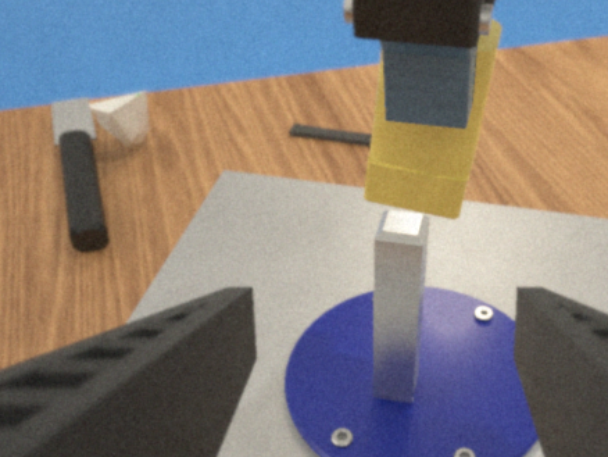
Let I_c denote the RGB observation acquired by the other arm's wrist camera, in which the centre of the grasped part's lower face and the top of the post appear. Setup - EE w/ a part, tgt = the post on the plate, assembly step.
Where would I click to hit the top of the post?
(402, 222)
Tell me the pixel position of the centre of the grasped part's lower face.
(418, 186)
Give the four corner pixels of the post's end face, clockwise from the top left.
(389, 210), (422, 214), (417, 234), (382, 230)
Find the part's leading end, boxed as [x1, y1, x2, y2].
[362, 154, 469, 221]
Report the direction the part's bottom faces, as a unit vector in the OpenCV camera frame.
[-0.12, 0.75, 0.66]
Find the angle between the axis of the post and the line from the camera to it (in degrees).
53 deg
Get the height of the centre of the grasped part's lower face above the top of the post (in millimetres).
12 mm
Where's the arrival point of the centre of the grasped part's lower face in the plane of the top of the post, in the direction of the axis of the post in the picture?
(415, 227)
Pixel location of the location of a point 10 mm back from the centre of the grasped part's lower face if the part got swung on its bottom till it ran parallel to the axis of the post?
(420, 149)
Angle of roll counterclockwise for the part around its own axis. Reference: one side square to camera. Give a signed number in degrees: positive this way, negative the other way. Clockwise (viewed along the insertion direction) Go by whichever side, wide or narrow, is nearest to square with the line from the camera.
-5
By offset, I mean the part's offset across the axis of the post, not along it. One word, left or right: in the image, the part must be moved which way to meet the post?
left
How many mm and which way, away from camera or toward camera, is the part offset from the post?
2 mm toward the camera.
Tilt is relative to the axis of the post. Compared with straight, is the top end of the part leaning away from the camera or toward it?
Away
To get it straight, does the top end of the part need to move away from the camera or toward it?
Toward
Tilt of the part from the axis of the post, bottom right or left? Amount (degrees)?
left, 5 deg
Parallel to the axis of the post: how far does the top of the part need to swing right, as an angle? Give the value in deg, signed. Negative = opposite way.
-5
